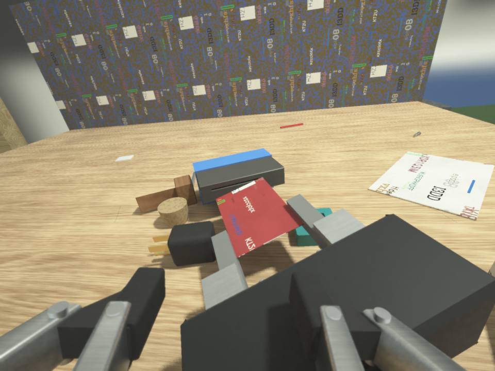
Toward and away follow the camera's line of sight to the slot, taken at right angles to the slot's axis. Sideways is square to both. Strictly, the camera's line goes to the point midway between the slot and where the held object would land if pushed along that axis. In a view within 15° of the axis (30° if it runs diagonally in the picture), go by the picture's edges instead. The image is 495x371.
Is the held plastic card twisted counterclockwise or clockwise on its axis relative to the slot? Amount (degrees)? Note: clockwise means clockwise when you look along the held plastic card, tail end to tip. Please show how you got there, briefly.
Across its tip, its midline runs from (216, 198) to (261, 177)
Matched to the slot, that would run from (215, 194) to (262, 182)
So it's rolled about 13° counterclockwise
So: 13 deg counterclockwise
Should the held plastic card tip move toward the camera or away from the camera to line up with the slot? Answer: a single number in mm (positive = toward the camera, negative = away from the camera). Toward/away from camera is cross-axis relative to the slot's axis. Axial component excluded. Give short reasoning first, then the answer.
Tip at (239, 188), slot at (236, 184)
Gap along the axis ≈ 7.4 mm
Pushed straight in, it lands at (237, 185)
Its miss has a component of 1.4 px away from the camera
Scale that way ≈ 0.81 px/mm
Offset = 1.4 / 0.81 = 1.7 mm
So: 1.7
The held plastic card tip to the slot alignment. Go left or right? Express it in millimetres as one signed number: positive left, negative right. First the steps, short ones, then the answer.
Tip at (239, 188), slot at (236, 184)
Gap along the axis ≈ 7.4 mm
Pushed straight in, it lands at (237, 185)
Its miss has a component of 0.2 px right
Scale that way ≈ 0.93 px/mm
Offset = 0.2 / 0.93 = 0.2 mm
So: 0.2
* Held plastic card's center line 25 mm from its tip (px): (246, 199)
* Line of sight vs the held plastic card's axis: 31 deg
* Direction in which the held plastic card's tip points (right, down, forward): [-0.29, -0.43, 0.85]
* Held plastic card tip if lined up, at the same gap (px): (238, 187)
